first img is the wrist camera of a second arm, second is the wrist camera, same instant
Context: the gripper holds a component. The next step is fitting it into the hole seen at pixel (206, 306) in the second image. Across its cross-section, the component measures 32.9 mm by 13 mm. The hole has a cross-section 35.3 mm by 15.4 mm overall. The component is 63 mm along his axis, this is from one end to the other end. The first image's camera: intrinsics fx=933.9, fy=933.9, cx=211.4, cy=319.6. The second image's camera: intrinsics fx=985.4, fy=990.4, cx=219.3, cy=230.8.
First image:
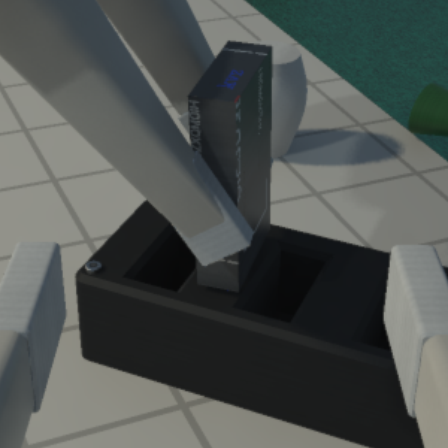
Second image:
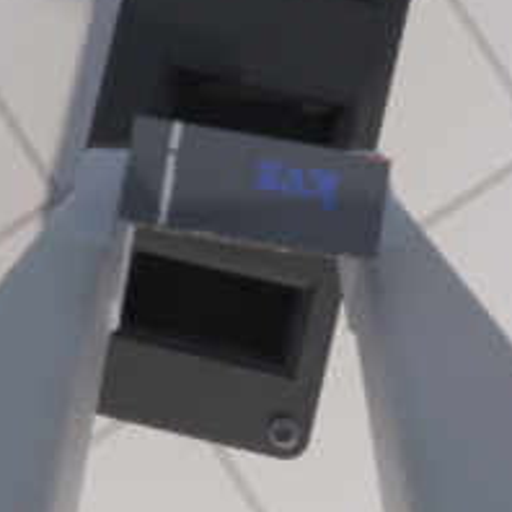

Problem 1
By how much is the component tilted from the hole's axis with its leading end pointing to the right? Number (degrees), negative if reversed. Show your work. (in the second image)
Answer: Leading end at [224, 206]
50 mm back along its center line: [247, 193]
If it were straight, that would be at [221, 178]
The difference has a component of 26.2 px to the right
At about 7.26 px/mm, that's 26.2 / 7.26 = 3.6 mm
Its rear end leans asin(3.6 / 50) = 4° that way, so its leading end points to the left
Answer: -4
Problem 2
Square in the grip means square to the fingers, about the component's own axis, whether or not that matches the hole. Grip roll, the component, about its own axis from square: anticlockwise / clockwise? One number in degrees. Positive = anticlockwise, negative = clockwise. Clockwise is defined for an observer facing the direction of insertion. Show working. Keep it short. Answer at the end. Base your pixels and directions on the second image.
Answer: Across its leading end, its midline runs from [219, 240] to [230, 172]
Square in the fingers, that would run from [224, 241] to [224, 172]
So it's rolled about 9° clockwise
Answer: -9
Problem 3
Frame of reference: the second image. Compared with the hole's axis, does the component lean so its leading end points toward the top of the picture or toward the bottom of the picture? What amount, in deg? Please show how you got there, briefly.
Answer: Leading end at [224, 206]
50 mm back along its center line: [247, 193]
If it were straight, that would be at [221, 178]
The difference has a component of 14.6 px toward the bottom of the picture
At about 7.27 px/mm, that's 14.6 / 7.27 = 2.0 mm
Its rear end leans asin(2.0 / 50) = 2° that way, so its leading end points toward the top of the picture
Answer: 2 deg up
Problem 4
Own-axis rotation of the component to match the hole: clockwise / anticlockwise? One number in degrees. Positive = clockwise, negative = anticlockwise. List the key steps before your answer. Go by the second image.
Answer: Across its leading end, its midline runs from [219, 240] to [230, 172]
Matched to the hole, that would run from [216, 240] to [232, 173]
So it's rolled about 4° anticlockwise
Answer: +4
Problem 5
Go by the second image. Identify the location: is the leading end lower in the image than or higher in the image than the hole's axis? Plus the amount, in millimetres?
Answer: 18.8 mm higher
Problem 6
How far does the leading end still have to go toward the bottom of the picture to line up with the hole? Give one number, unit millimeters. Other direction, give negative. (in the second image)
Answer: +18.8
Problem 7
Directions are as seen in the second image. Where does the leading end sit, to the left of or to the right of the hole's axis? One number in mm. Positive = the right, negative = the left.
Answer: +3.5
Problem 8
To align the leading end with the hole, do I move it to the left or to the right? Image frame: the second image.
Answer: Left
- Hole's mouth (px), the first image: [177, 251]
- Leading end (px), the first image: [235, 255]
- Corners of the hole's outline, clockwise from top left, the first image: [179, 219], [221, 230], [176, 287], [130, 275]
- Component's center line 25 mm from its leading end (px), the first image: [233, 188]
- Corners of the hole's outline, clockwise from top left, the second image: [126, 246], [305, 288], [287, 367], [107, 324]
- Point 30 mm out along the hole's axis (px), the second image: [201, 311]
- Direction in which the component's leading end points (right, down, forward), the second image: [-0.06, 0.01, 1.00]
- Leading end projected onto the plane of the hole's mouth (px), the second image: [224, 207]
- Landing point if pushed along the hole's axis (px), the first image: [234, 264]
